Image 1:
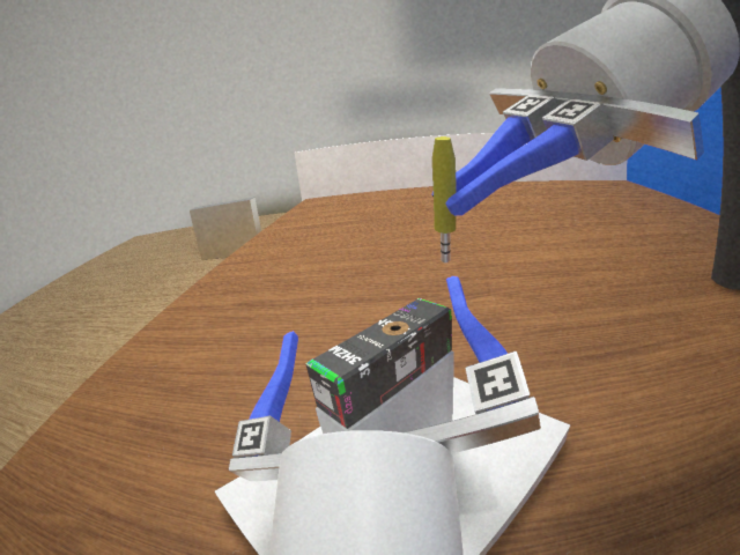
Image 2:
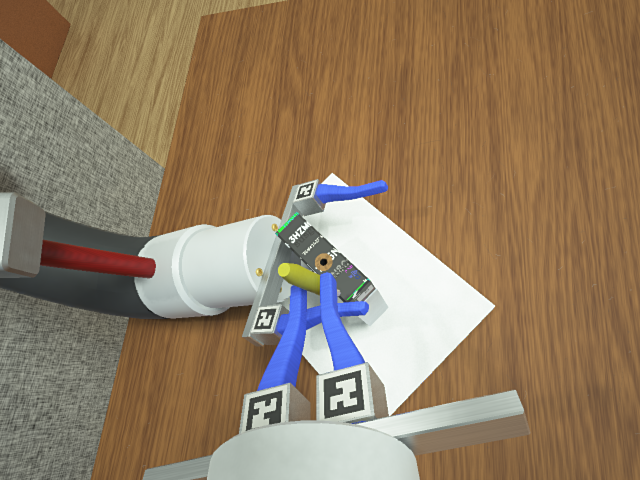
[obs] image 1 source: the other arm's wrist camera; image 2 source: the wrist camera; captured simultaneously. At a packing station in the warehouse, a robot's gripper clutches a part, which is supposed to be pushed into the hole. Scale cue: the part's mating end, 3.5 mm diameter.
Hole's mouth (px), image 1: (395, 328)
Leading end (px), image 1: (445, 261)
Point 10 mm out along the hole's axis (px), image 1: (393, 304)
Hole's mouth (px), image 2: (323, 262)
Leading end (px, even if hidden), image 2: (337, 293)
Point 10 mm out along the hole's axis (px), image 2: (318, 256)
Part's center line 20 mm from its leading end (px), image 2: (317, 284)
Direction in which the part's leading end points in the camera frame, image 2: [0.47, 0.28, 0.84]
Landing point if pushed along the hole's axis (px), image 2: (346, 301)
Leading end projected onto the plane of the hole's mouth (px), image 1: (447, 307)
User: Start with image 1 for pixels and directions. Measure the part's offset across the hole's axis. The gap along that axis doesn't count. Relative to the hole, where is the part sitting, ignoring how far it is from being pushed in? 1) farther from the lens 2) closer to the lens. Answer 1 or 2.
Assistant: 1
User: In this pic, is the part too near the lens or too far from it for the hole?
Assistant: Too far
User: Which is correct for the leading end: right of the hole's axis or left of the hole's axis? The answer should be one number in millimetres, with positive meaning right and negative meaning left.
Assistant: 20.3
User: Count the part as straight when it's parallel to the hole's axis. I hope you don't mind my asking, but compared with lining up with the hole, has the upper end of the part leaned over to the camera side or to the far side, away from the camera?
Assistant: Camera side
